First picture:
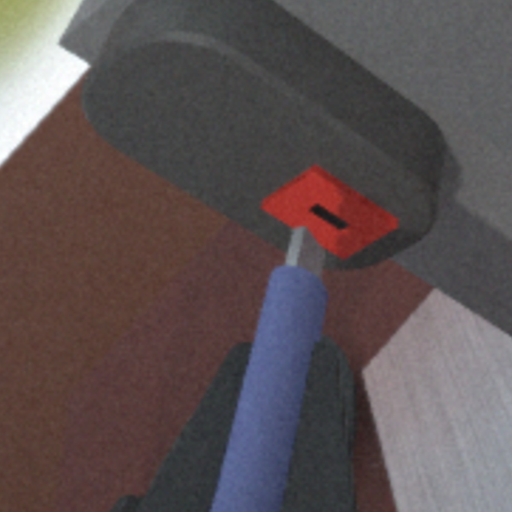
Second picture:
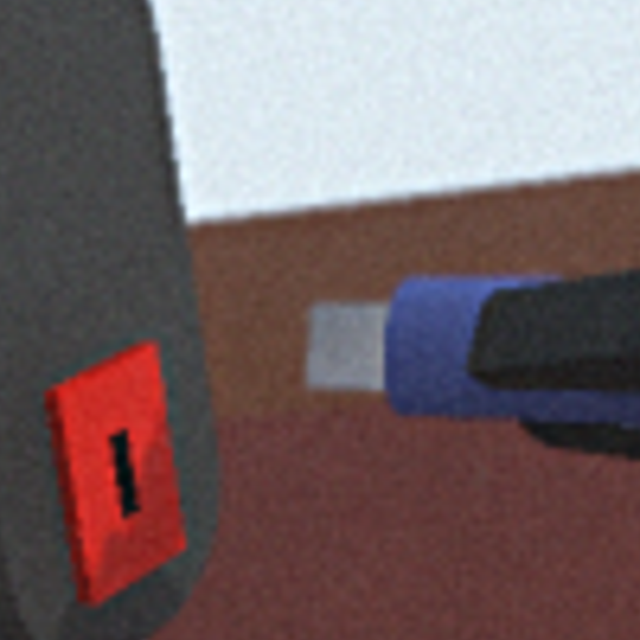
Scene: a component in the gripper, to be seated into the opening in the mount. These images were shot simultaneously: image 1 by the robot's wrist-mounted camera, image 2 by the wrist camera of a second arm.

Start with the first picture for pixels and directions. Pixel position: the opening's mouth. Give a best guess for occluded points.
(329, 217)
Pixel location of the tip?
(310, 240)
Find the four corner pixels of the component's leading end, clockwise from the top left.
(293, 227), (305, 224), (326, 252), (314, 255)
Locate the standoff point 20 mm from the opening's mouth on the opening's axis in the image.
(294, 369)
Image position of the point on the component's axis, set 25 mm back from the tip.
(259, 467)
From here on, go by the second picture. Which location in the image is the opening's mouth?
(124, 474)
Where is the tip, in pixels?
(314, 346)
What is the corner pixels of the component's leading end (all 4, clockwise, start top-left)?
(311, 303), (323, 305), (317, 388), (306, 386)
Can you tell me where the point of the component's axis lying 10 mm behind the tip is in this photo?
(464, 348)
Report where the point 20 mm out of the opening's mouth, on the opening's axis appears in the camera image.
(406, 496)
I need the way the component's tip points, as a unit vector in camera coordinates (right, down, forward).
[-0.79, -0.09, 0.61]
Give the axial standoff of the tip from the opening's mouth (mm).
10.4 mm
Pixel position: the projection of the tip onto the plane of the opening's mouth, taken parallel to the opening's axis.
(175, 341)
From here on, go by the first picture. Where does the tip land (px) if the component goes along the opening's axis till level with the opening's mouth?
(327, 166)
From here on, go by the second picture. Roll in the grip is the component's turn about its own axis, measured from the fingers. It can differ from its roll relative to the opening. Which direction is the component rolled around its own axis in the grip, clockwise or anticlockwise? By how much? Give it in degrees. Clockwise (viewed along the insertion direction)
anticlockwise, 21°
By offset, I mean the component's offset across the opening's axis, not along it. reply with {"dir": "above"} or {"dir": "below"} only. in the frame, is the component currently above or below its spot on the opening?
{"dir": "above"}
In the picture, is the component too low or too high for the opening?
It's too high in the picture.
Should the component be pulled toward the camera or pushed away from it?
pulled
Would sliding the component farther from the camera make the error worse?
Yes
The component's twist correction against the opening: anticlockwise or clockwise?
The twist correction is anticlockwise.
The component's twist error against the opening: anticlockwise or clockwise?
The twist error is clockwise.
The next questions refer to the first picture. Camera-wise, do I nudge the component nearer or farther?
farther
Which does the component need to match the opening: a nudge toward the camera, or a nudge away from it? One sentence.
It needs a nudge away from the camera.
